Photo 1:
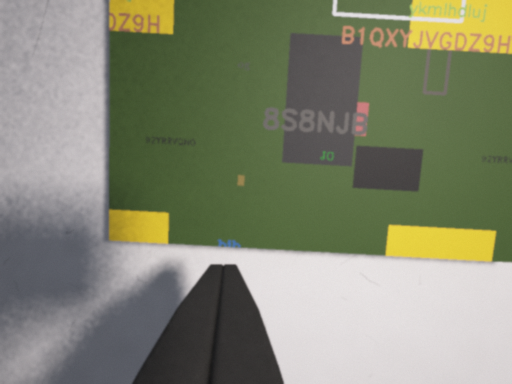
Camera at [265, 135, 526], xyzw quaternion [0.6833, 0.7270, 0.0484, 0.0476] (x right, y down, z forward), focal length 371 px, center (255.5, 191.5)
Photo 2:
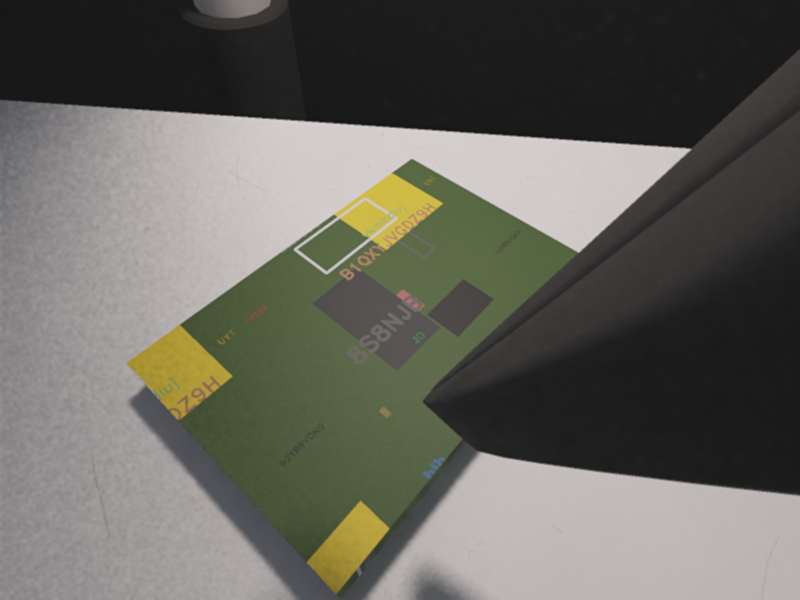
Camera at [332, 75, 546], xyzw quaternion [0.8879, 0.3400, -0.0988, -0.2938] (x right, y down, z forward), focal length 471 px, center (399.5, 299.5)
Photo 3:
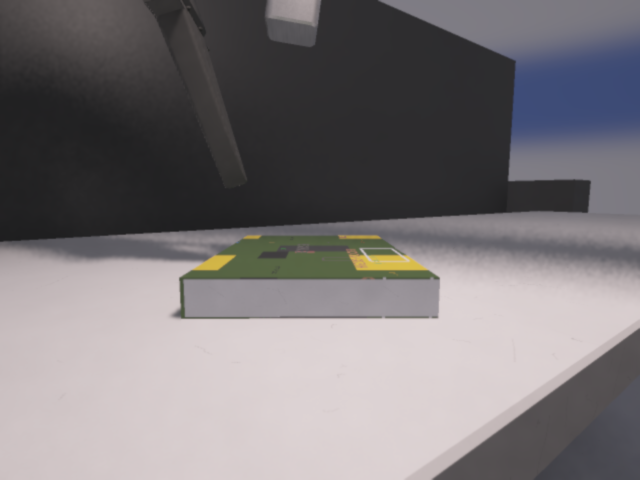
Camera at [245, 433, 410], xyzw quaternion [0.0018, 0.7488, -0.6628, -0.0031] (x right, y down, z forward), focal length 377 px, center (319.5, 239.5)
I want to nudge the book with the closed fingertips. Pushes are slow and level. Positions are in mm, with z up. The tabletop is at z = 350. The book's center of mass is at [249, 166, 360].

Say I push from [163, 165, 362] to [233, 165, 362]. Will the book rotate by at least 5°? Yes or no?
No
